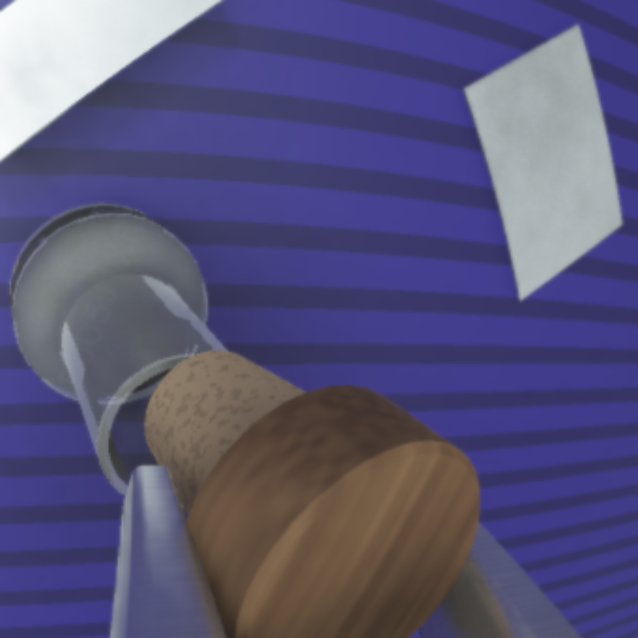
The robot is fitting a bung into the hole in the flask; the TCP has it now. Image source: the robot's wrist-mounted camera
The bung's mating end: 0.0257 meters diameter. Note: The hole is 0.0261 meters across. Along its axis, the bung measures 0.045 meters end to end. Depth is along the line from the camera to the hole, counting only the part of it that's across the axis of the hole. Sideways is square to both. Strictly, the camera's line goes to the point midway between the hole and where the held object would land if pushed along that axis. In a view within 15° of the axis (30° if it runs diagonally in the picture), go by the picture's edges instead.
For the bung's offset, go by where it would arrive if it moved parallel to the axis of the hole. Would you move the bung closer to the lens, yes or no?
No
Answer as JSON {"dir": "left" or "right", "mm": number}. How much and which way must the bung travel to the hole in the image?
{"dir": "left", "mm": 5.1}
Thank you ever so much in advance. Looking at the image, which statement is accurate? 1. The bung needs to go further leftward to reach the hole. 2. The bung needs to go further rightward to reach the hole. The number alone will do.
1
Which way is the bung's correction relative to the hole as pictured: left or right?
Left
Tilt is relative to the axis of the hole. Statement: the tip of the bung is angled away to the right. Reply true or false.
false
